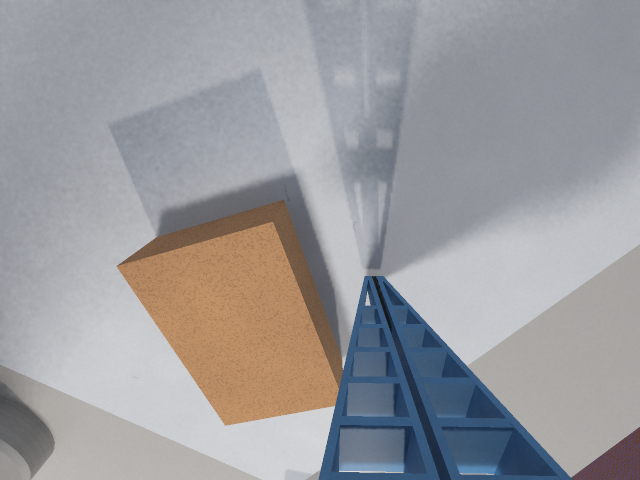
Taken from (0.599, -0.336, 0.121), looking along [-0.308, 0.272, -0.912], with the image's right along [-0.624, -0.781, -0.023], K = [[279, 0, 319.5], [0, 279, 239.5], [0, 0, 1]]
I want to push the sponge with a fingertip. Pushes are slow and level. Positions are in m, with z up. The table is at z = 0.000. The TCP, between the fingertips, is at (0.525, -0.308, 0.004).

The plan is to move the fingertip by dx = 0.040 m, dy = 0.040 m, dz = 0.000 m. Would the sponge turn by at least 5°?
Yes

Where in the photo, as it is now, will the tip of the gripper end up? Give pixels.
(258, 269)

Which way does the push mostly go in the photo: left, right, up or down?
left

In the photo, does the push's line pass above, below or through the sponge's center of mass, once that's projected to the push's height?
Above it

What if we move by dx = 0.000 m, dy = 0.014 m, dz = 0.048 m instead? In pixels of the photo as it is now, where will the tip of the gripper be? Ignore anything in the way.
(360, 378)

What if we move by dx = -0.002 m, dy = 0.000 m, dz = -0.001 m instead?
(376, 283)

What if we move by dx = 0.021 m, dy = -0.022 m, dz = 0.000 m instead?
(387, 222)
